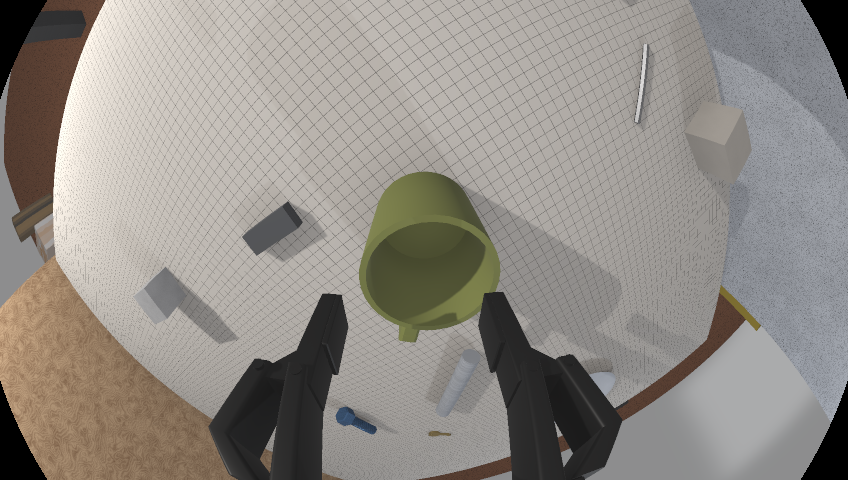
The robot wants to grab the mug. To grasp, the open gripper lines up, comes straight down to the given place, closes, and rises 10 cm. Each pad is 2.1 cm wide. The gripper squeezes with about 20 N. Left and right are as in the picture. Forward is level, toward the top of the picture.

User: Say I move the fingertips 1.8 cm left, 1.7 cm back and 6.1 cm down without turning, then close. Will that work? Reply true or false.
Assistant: false

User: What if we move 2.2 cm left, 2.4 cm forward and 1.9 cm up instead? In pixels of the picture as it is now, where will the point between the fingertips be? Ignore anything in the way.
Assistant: (351, 299)

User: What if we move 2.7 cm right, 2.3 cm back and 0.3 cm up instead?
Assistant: (466, 345)

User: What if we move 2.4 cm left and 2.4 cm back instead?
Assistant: (368, 344)

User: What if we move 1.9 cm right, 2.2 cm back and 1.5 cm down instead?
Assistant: (448, 321)

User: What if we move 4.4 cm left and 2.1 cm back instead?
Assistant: (330, 340)

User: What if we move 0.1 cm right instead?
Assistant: (414, 311)

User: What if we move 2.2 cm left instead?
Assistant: (365, 312)

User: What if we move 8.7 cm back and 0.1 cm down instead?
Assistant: (416, 400)
